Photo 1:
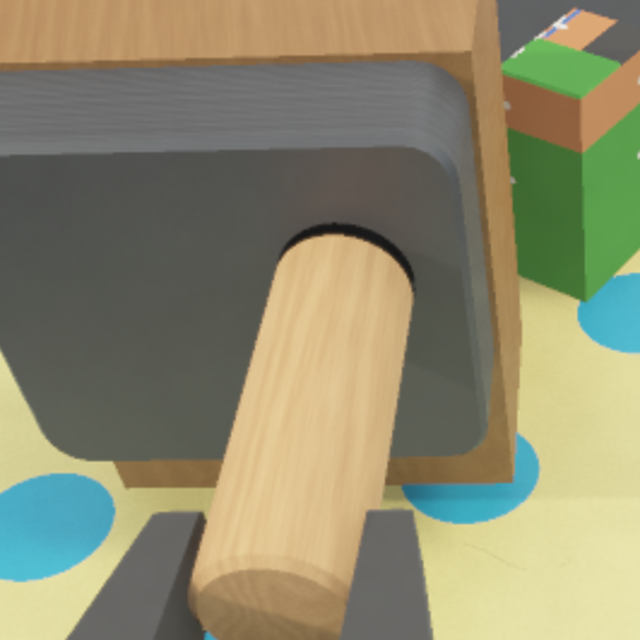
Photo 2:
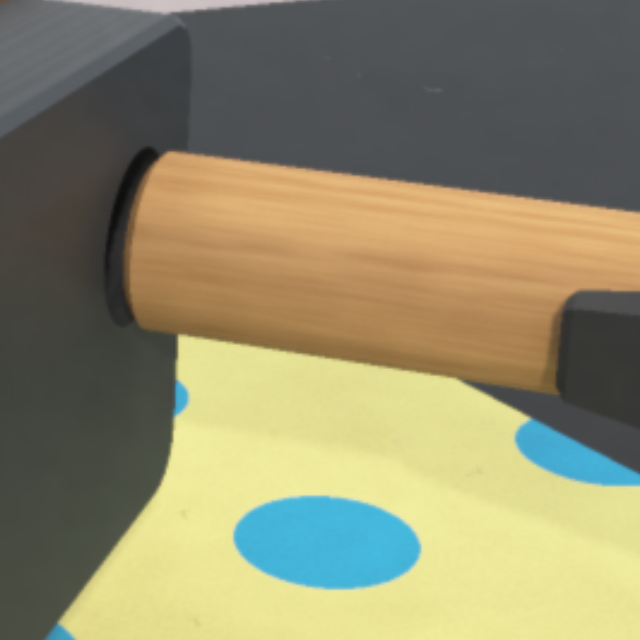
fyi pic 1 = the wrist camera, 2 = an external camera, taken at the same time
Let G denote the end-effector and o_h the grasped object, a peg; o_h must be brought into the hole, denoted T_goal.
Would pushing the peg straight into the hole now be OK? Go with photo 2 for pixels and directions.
Yes. It's lined up and straight, so push it straight in.
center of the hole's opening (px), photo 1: [346, 281]
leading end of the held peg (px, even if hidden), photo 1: [344, 288]
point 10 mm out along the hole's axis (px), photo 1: [337, 325]
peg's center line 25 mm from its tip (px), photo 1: [319, 405]
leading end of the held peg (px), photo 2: [151, 239]
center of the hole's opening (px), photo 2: [136, 236]
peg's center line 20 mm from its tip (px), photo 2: [323, 264]
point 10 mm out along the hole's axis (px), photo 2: [221, 250]
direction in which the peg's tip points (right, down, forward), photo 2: [-0.96, -0.12, 0.25]
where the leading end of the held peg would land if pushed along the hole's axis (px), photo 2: [136, 236]
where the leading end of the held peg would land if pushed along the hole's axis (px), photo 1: [346, 281]
